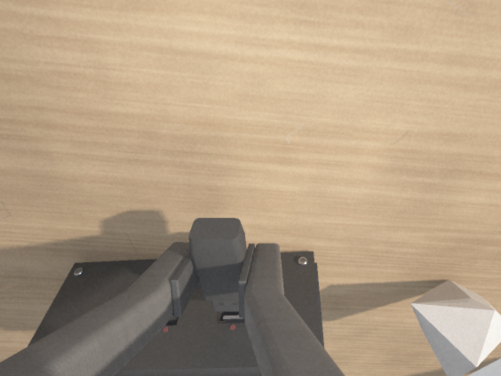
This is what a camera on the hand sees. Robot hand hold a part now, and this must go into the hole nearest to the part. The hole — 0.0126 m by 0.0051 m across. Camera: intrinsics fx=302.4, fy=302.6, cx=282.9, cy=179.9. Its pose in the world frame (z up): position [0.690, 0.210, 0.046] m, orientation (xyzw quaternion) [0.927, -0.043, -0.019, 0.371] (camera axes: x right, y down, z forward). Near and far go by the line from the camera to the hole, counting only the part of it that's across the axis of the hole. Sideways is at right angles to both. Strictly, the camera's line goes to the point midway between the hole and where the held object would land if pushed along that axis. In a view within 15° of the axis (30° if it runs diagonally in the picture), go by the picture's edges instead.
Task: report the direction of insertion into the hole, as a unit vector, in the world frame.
[0.00, -1.00, 0.00]
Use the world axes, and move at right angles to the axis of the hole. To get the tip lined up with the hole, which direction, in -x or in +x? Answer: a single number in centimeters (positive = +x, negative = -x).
0.00
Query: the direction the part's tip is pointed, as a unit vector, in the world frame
[-0.09, -0.99, 0.11]
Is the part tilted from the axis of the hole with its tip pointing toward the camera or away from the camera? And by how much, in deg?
Toward, 2 degrees
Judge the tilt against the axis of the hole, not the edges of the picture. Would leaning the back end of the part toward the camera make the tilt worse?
No
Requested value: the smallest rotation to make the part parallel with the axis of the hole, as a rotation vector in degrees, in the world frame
[6, 0, 5]
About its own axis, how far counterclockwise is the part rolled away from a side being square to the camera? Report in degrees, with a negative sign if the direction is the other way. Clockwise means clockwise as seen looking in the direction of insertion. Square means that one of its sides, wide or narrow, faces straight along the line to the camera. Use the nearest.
-19
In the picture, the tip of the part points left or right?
left
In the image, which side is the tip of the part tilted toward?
Left
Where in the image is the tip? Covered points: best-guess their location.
(230, 306)
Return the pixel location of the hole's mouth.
(234, 314)
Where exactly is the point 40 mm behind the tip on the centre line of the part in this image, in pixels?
(217, 238)
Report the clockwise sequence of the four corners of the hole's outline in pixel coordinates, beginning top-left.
(220, 308), (249, 307), (248, 319), (218, 320)
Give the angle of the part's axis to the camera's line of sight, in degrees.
31 degrees
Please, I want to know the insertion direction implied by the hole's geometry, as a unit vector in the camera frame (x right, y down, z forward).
[0.09, 0.72, 0.69]
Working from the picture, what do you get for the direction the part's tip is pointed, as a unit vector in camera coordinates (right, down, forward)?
[0.00, 0.79, 0.61]
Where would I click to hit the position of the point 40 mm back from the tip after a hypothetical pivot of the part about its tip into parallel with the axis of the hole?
(203, 250)
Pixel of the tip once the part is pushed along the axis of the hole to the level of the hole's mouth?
(234, 314)
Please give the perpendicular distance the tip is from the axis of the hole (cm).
0.00 cm
